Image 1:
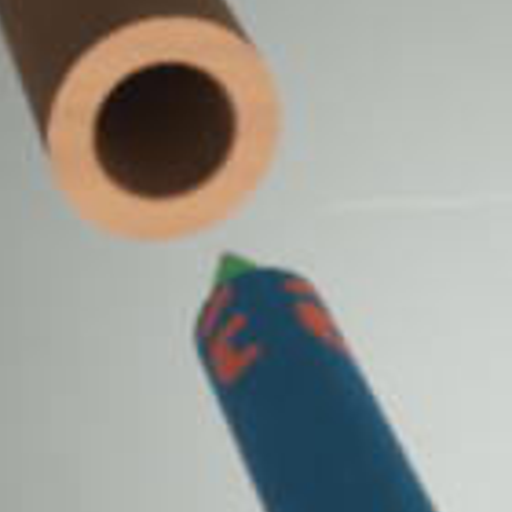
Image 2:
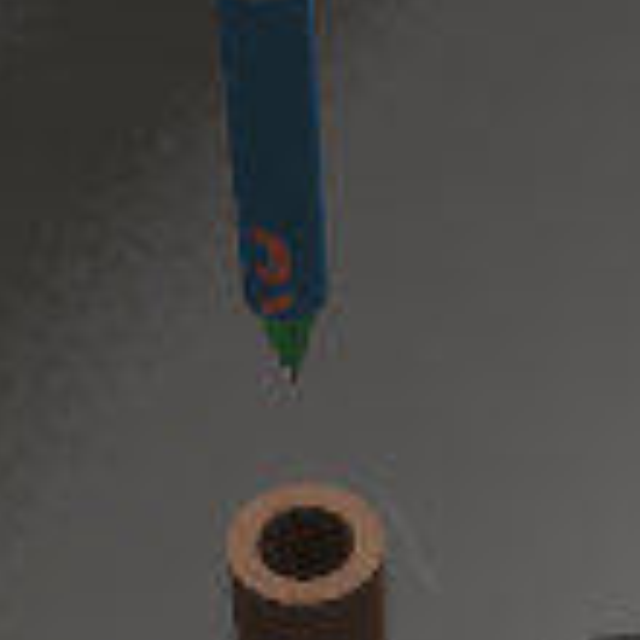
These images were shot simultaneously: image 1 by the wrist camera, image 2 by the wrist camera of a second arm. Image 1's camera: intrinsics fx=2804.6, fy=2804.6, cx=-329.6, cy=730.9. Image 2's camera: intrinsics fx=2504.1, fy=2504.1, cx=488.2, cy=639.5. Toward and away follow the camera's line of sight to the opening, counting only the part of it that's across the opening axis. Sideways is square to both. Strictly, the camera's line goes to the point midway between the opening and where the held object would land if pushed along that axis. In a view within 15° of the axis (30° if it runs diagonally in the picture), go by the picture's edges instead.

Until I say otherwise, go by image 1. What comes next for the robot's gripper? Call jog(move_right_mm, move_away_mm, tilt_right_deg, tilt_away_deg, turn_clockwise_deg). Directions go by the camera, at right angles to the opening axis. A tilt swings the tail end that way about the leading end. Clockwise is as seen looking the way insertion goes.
jog(-0.1, -0.1, 0, 0, 0)
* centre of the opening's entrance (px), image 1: [163, 131]
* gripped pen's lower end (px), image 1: [226, 257]
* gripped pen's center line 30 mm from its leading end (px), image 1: [313, 439]
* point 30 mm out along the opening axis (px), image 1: [233, 275]
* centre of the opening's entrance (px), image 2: [305, 542]
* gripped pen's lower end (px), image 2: [292, 379]
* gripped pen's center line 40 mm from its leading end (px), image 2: [271, 82]
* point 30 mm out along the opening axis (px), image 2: [291, 357]
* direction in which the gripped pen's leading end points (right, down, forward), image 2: [-0.01, 0.63, 0.77]
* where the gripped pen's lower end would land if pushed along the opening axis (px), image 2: [305, 541]
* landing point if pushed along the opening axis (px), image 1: [165, 131]
